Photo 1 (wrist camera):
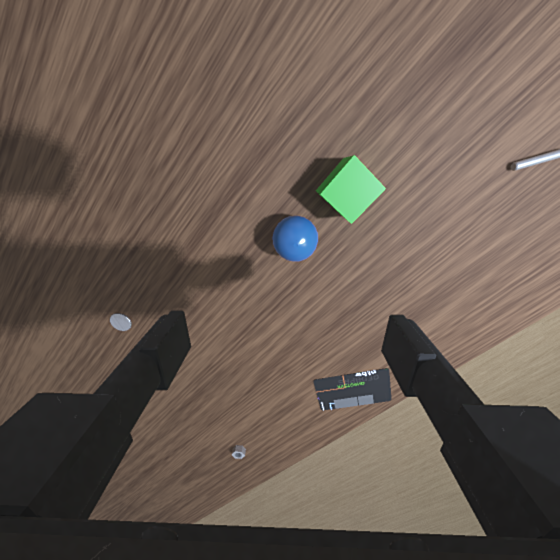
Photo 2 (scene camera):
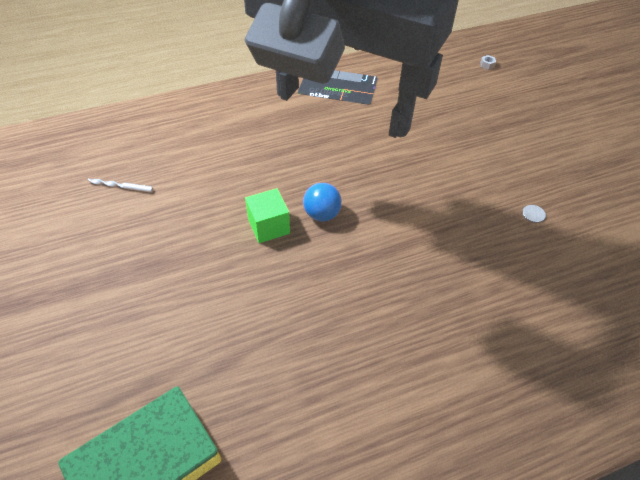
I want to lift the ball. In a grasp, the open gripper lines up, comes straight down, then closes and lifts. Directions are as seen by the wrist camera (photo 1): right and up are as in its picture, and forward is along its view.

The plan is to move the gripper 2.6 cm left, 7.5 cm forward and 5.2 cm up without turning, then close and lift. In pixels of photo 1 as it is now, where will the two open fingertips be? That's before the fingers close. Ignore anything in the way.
(192, 241) and (306, 242)

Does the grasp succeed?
No.

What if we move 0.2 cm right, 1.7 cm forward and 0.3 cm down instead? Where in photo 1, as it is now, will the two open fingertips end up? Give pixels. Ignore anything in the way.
(204, 327) and (372, 331)

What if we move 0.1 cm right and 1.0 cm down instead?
(190, 351) and (386, 356)
